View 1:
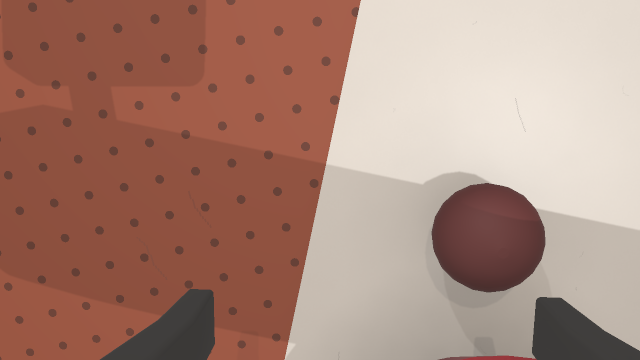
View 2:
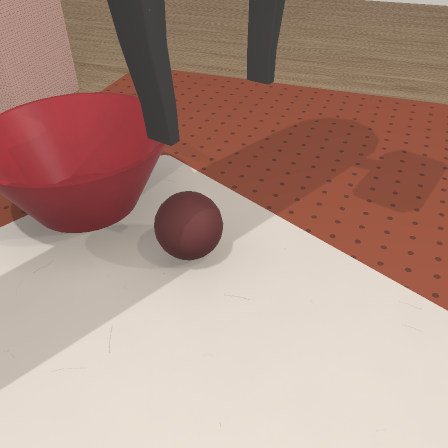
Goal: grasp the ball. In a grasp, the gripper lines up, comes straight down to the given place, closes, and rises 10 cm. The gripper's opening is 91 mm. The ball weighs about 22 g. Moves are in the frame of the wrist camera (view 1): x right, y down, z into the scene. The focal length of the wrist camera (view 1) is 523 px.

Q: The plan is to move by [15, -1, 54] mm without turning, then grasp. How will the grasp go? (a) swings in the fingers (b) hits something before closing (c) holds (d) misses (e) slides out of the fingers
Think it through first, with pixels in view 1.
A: Open fingertips: [280, 278] and [514, 283]
Their height above the table: 22 mm
Way in: a finger hits the ball at [529, 273].
Answer: b

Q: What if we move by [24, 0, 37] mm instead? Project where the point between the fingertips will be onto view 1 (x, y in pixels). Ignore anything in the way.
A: [429, 294]

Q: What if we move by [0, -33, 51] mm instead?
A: [358, 199]

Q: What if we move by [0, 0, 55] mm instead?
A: [358, 284]

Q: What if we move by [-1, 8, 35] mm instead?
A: [359, 318]

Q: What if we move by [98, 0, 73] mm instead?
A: [585, 275]
